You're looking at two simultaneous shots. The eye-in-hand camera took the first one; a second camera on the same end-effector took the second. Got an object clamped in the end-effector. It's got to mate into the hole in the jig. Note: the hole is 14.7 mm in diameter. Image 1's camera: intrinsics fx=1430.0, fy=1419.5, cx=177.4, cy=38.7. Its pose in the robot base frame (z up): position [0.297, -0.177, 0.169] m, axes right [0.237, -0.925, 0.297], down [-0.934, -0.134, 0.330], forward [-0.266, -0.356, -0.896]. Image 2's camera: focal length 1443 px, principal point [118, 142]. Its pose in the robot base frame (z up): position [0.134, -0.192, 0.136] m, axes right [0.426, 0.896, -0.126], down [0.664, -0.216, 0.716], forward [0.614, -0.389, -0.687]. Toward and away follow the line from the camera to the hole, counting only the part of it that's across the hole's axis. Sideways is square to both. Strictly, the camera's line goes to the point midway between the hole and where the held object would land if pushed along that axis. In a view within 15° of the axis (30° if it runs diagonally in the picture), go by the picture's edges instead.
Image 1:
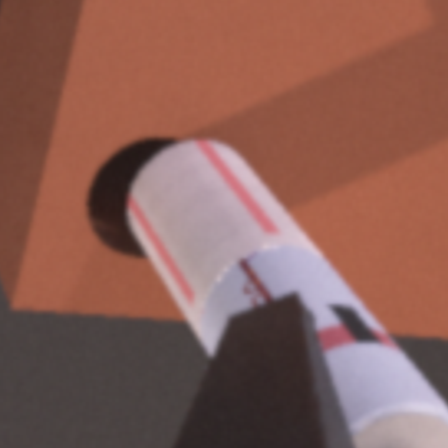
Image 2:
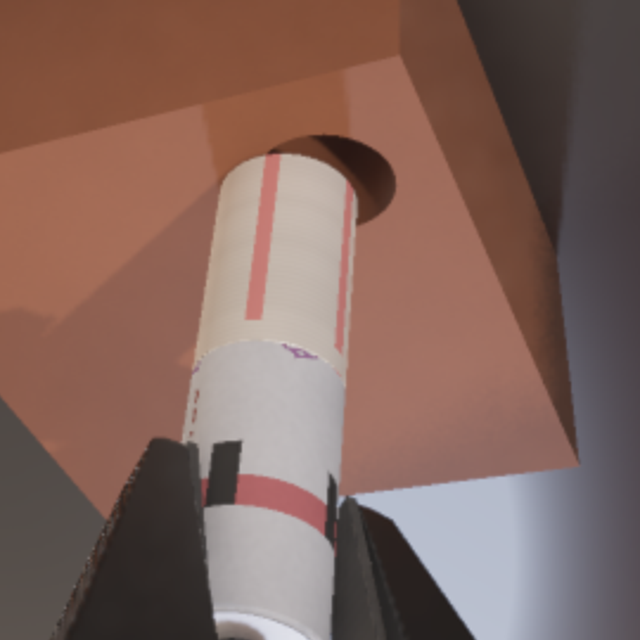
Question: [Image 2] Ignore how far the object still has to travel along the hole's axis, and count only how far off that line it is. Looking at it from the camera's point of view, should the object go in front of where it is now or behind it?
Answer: front

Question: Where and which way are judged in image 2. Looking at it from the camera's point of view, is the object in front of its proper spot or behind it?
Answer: behind

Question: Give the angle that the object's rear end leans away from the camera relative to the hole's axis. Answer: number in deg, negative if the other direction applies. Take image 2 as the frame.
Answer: -1

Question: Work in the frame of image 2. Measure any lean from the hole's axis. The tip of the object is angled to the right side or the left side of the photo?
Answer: It is angled to the right side.

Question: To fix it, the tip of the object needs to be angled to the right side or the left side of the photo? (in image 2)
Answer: It needs to be angled to the left side.
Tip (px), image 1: [189, 197]
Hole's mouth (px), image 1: [151, 197]
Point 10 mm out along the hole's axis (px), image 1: [178, 239]
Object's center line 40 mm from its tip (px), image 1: [340, 408]
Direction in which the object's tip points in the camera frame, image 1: [-0.32, -0.36, 0.88]
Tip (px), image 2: [288, 199]
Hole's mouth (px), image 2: [324, 184]
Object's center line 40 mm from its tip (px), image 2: [251, 540]
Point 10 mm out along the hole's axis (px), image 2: [321, 258]
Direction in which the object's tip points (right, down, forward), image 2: [0.16, -0.70, 0.69]
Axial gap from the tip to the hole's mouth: 0.4 mm
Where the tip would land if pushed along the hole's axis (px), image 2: [288, 196]
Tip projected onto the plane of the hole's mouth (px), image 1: [188, 196]
